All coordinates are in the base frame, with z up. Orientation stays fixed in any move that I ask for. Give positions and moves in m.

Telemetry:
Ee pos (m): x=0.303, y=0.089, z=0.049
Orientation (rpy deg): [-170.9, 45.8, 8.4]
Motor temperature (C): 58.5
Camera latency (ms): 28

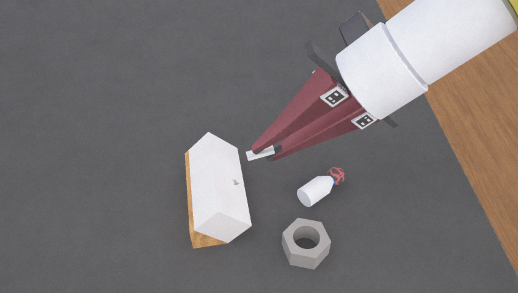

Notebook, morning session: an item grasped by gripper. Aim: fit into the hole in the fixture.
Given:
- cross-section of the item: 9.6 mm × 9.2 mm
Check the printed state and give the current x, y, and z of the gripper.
x=0.303, y=0.089, z=0.049
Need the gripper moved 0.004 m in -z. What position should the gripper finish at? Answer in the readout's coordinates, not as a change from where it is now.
x=0.303, y=0.089, z=0.045
